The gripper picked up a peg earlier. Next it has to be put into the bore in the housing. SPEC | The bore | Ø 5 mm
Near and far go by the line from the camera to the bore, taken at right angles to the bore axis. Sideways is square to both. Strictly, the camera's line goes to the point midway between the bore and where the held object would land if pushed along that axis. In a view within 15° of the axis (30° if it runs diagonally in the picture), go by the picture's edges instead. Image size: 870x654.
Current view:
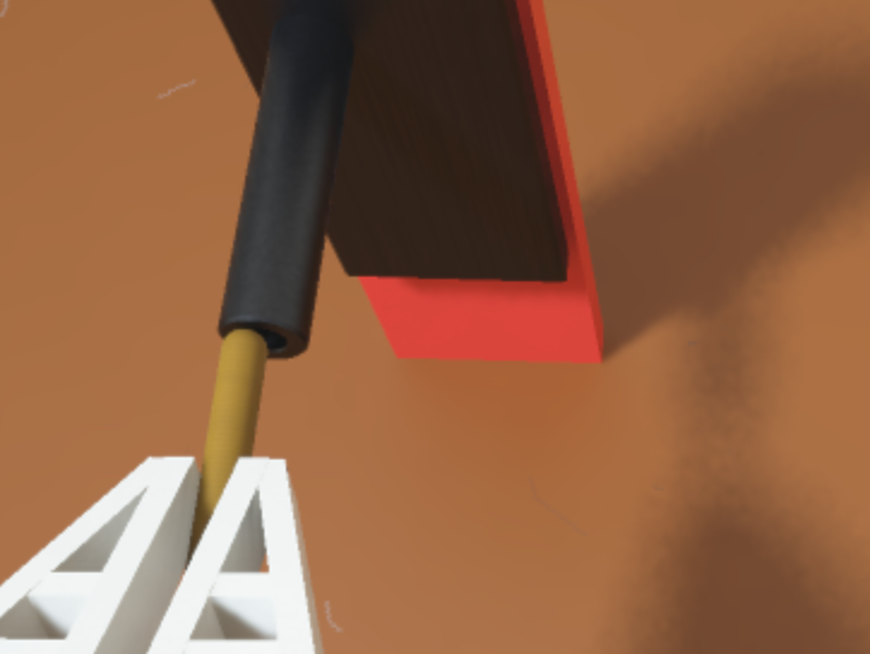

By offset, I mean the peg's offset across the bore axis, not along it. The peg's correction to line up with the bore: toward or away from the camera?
Away
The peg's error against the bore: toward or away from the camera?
Toward
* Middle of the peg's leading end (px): (247, 332)
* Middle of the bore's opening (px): (263, 340)
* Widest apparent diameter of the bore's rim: 49 px
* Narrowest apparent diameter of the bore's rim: 21 px
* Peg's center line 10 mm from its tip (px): (234, 414)
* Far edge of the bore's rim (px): (261, 350)
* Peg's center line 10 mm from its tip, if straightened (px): (233, 414)
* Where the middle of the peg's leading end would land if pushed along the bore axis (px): (247, 330)
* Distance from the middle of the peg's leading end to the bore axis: 2.3 mm
